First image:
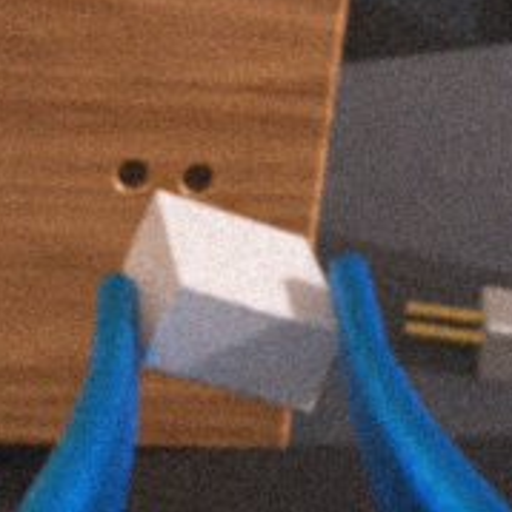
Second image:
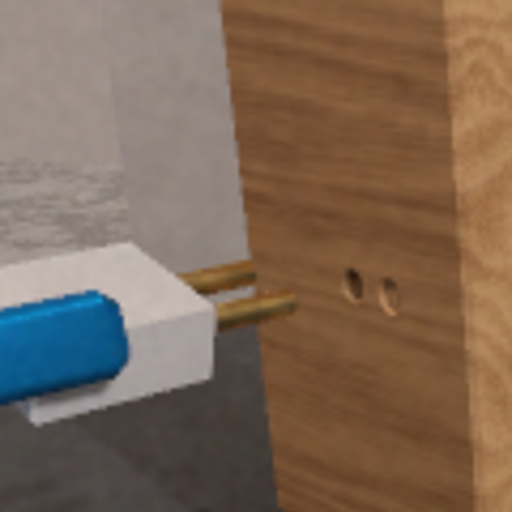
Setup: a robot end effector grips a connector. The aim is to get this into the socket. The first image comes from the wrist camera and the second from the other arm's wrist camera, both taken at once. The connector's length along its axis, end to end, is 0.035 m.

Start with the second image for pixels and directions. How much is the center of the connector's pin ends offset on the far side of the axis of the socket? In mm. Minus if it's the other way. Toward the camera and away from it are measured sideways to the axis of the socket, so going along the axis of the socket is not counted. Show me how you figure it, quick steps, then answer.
The second image: tip at [268, 287], socket at [370, 291]
The first image: tip at [199, 201], socket at [165, 178]
Let g be the gap along the axis, d the offset away from the second image's camera, and s the offset downward in the second image
s ≈ -3.3 mm
In the second image it looks 11.7 mm out along the axis: 0.83 g + 0.55 d + 0.01 s = 11.7
In the first image it looks 3.5 mm across the axis (right is positive): -1.0 d + 0.08 s = 3.5
Solving: g = 16.6 mm, d = -3.8 mm
Answer: -3.8
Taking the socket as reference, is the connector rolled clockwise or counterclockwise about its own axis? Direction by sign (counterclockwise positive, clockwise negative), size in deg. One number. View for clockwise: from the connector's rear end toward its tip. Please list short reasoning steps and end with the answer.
Across its tip, its midline runs from [267, 298] to [269, 275]
Matched to the socket, that would run from [269, 299] to [266, 274]
So it's rolled about 17° clockwise
Answer: -17
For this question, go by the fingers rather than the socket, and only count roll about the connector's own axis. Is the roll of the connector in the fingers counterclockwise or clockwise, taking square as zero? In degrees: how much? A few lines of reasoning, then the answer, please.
Across its tip, its midline runs from [267, 298] to [269, 275]
Square in the fingers, that would run from [270, 299] to [265, 274]
So it's rolled about 27° clockwise
Answer: clockwise, 27 deg
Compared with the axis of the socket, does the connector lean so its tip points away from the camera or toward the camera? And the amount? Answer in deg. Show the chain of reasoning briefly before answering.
Tip at [268, 287]
10 mm back along its center line: [196, 303]
If it were straight, that would be at [194, 303]
The difference has a component of 2.4 px toward the camera
At about 4.09 px/mm, that's 2.4 / 4.09 = 0.6 mm
Its rear end leans asin(0.6 / 10) = 3° that way, so its tip points away from the camera
Answer: away, 3 deg
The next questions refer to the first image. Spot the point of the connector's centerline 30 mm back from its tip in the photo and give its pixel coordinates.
[238, 323]
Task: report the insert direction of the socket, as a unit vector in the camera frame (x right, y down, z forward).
[-0.18, -0.31, 0.93]
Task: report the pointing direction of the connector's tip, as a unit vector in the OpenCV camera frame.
[-0.24, -0.30, 0.92]
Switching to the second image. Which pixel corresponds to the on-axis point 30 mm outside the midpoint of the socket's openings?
[160, 340]
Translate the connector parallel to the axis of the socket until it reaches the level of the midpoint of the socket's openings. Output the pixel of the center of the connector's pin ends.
[380, 261]
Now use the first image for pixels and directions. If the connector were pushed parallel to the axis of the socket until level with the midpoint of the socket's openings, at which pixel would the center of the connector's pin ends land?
[190, 148]
